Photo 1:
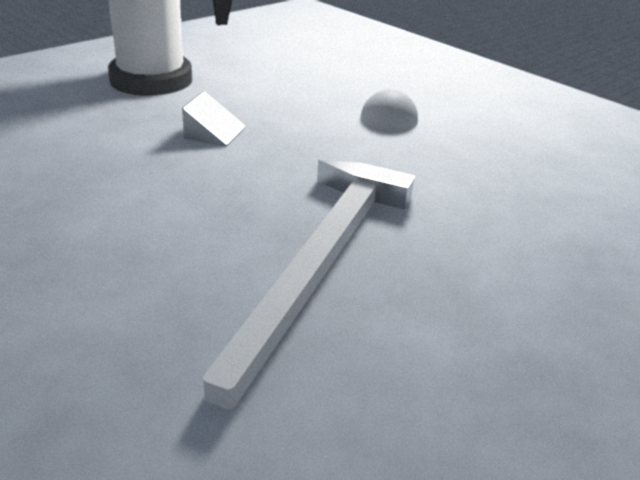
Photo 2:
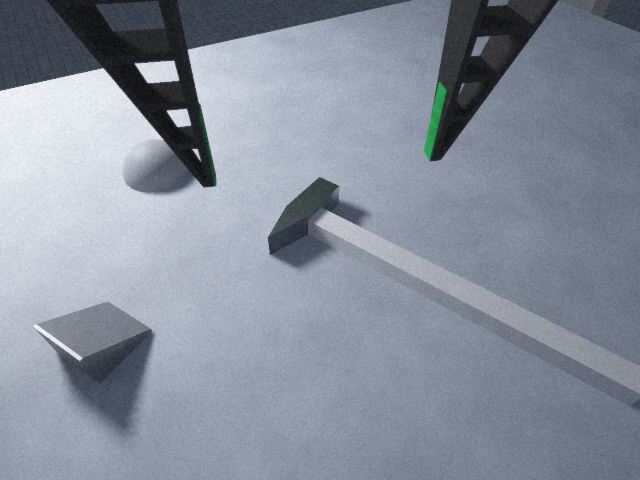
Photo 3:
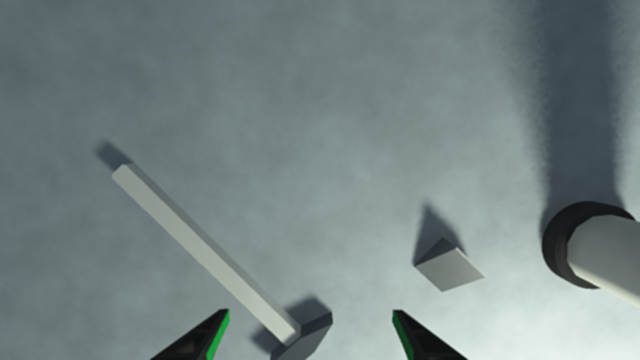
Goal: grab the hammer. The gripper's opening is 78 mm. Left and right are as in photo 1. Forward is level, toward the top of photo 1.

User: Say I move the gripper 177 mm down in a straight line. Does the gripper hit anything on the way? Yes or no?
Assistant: Yes
